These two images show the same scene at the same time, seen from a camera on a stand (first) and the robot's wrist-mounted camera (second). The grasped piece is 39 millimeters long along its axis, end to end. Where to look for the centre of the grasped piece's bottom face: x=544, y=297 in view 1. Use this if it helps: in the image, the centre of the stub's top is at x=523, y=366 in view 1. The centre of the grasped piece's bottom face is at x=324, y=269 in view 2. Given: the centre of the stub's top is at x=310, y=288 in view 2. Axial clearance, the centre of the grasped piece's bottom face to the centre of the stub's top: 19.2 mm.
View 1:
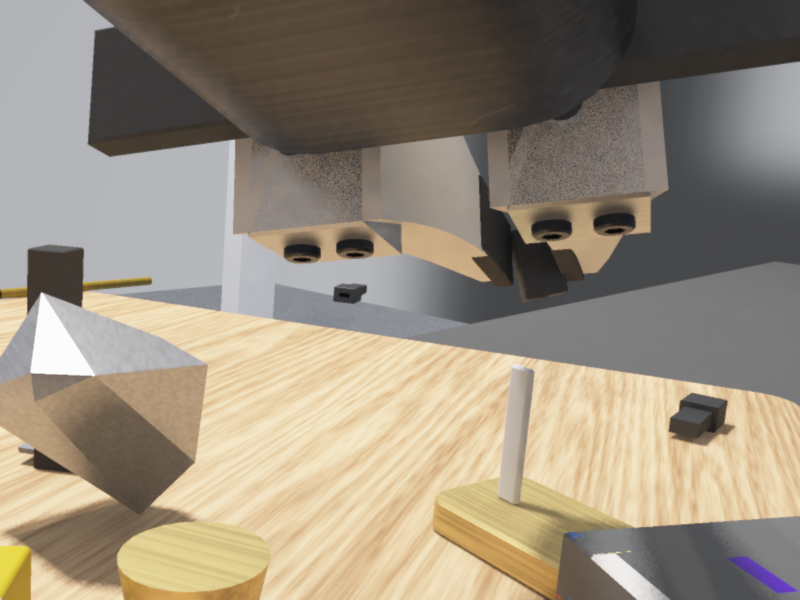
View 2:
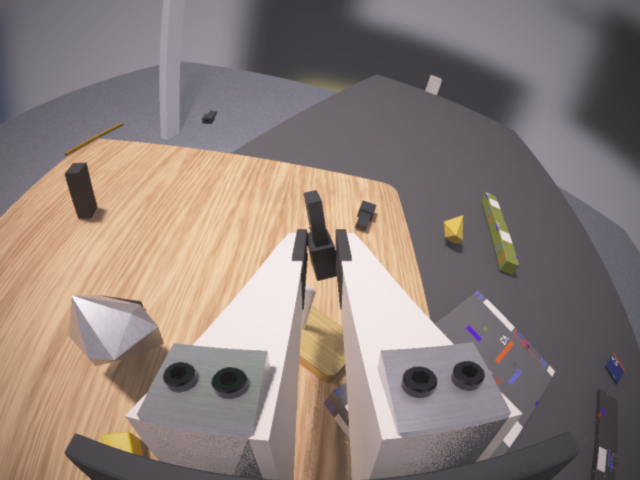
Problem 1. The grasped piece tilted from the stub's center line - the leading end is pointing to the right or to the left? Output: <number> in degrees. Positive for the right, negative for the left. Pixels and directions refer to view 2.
20

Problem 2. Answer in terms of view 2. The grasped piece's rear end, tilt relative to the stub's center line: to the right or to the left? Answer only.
Left

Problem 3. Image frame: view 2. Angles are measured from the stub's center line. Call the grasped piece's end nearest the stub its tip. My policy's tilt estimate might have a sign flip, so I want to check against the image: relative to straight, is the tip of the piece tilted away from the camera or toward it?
The tip is tilted toward the camera.

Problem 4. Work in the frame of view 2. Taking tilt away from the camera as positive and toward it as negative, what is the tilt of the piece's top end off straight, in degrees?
+3°

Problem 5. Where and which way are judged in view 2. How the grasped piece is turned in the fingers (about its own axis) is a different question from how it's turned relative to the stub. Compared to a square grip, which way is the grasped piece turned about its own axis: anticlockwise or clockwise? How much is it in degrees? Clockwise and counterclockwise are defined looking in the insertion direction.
Anticlockwise, 12°

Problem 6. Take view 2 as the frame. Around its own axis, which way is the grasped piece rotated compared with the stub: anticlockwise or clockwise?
Clockwise

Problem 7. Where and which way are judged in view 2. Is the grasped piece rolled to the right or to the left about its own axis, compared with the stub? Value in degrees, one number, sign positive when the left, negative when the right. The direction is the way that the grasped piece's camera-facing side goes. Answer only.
42

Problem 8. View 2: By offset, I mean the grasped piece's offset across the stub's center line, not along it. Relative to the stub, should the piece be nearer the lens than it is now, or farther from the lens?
Farther

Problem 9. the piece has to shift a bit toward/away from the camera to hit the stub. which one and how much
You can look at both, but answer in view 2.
away, 2.1 mm

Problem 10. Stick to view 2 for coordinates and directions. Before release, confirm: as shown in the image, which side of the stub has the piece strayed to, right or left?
Right

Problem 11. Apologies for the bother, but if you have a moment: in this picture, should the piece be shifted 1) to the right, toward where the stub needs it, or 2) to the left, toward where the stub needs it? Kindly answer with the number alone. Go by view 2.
2
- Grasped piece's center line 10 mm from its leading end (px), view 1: x=536, y=258
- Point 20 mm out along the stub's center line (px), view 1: x=531, y=290
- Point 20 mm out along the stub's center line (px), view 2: x=317, y=262
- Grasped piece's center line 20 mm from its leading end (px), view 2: x=318, y=234
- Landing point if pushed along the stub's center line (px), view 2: x=316, y=293
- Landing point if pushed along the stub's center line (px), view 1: x=536, y=371

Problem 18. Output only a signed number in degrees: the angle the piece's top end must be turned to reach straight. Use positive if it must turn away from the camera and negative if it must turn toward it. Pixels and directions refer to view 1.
-9

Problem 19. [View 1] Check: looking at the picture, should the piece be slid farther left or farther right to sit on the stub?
Farther left

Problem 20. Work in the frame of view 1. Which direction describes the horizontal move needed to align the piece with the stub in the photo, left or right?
Left
